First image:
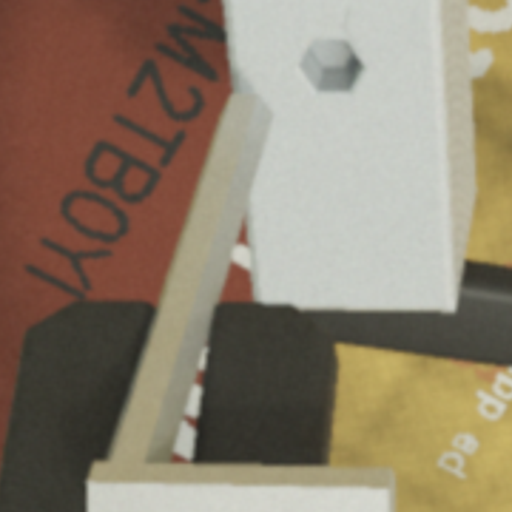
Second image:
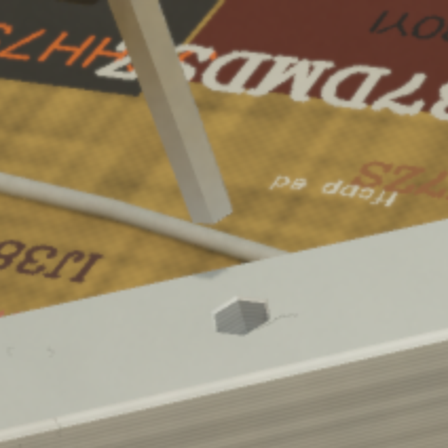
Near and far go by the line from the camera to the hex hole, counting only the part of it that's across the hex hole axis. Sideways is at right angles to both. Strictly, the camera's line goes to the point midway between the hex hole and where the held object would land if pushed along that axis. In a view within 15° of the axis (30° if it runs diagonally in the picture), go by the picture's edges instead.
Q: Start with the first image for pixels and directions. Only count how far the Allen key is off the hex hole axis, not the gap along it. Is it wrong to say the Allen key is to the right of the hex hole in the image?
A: Yes
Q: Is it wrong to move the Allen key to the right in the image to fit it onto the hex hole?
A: No
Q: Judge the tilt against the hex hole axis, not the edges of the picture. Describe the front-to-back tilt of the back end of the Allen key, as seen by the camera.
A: Leaning away from the camera
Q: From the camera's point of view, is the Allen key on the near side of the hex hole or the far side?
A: The far side.
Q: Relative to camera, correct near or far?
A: Near
